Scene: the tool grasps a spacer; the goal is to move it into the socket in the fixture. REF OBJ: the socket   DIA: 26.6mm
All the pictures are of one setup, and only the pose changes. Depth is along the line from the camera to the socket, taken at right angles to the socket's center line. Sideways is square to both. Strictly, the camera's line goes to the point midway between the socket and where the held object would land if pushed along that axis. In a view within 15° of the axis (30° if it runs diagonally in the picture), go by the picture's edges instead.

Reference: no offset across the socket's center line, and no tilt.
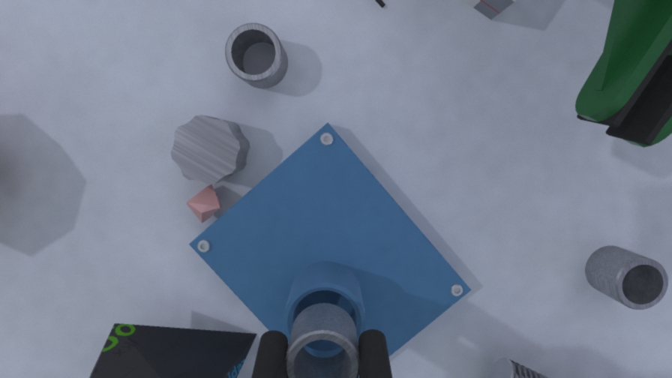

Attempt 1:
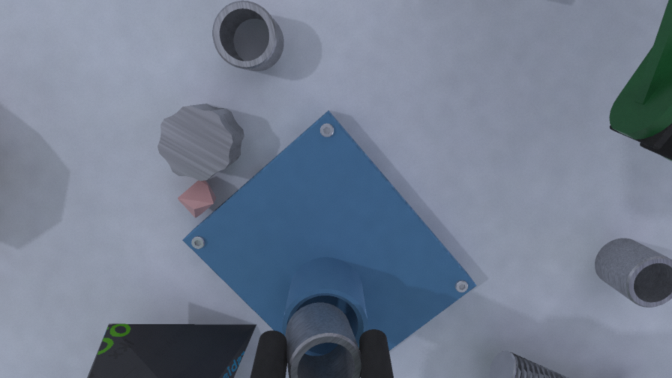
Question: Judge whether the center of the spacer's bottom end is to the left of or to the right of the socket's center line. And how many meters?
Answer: 0.0027 m left
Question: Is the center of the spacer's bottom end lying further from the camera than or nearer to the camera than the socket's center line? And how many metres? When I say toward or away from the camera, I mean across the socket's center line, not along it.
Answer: 0.0005 m nearer

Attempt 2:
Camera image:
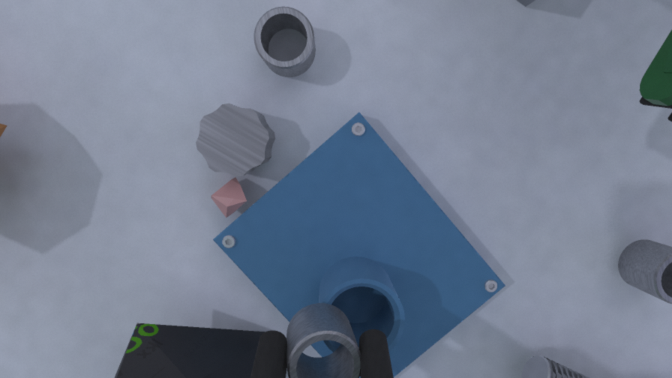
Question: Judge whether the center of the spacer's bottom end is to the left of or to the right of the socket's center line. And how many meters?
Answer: 0.0170 m left
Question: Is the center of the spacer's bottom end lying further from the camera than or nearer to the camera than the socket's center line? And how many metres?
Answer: 0.0027 m further

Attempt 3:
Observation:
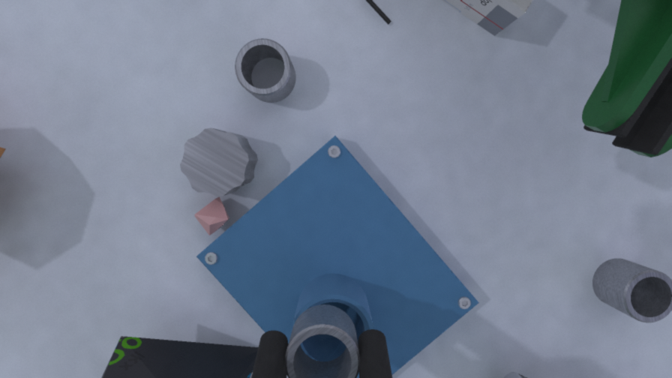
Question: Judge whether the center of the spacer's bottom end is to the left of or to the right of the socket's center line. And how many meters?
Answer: 0.0036 m left
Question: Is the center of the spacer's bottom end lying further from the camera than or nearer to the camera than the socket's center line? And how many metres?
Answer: 0.0031 m nearer

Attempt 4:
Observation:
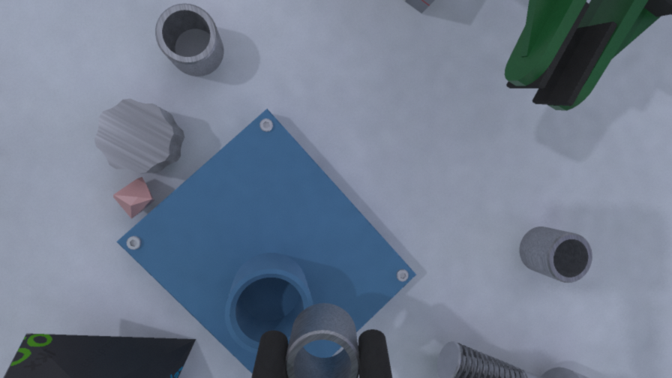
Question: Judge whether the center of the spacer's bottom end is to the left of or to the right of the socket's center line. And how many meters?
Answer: 0.0191 m right
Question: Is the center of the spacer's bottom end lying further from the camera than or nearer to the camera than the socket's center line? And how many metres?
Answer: 0.0114 m further

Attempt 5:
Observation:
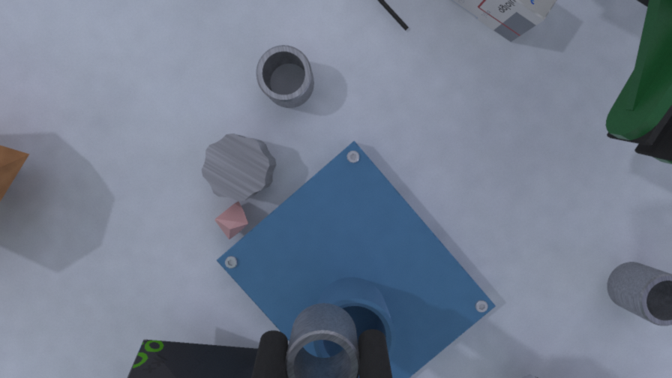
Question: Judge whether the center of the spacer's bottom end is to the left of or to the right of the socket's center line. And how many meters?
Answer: 0.0122 m left
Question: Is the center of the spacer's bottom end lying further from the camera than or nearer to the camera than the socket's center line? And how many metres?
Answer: 0.0071 m nearer

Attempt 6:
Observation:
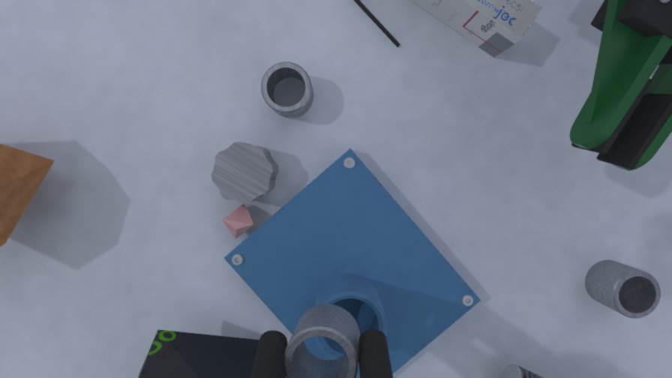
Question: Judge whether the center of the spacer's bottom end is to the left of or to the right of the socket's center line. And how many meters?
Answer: 0.0095 m left
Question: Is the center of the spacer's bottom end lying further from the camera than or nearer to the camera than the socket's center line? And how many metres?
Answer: 0.0087 m nearer

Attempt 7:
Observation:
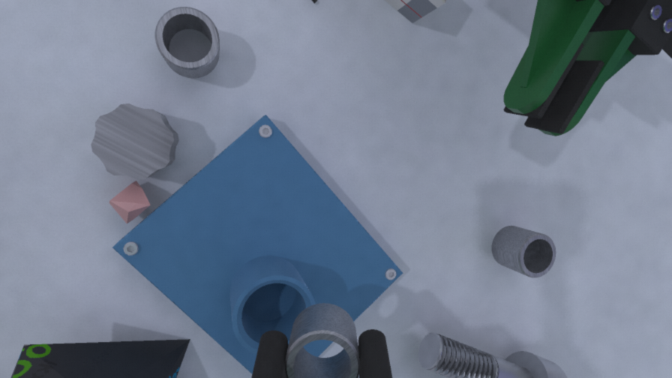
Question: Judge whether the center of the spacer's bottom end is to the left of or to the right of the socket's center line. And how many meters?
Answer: 0.0145 m right
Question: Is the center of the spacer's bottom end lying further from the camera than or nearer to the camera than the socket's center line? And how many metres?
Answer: 0.0096 m further
